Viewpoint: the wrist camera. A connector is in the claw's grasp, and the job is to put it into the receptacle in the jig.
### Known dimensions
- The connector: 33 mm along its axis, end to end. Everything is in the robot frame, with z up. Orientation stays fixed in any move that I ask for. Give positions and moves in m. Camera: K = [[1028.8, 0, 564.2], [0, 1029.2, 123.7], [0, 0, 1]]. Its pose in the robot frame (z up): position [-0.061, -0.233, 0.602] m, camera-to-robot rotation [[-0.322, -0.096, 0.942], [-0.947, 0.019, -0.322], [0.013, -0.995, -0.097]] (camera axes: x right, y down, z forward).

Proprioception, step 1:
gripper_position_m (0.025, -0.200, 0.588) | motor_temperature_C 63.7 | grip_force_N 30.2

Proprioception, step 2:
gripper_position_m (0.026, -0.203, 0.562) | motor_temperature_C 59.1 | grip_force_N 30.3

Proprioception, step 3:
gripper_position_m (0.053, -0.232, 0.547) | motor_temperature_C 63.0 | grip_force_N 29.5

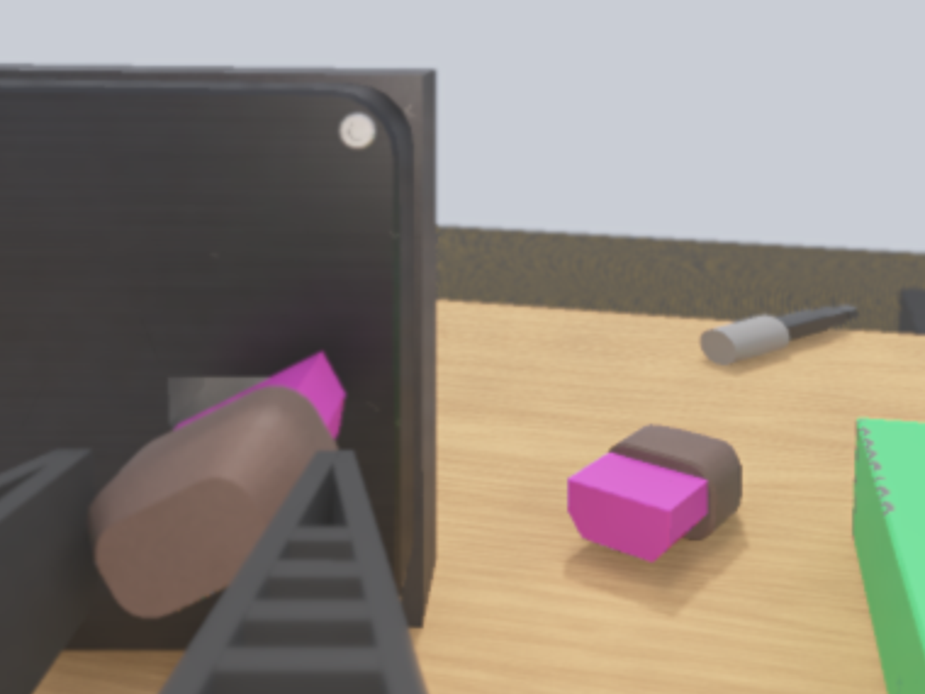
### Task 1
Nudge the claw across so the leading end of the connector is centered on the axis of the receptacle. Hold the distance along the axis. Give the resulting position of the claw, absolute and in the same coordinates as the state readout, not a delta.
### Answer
(0.055, -0.227, 0.545)

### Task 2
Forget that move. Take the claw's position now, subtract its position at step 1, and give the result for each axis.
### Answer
(0.028, -0.032, -0.041)
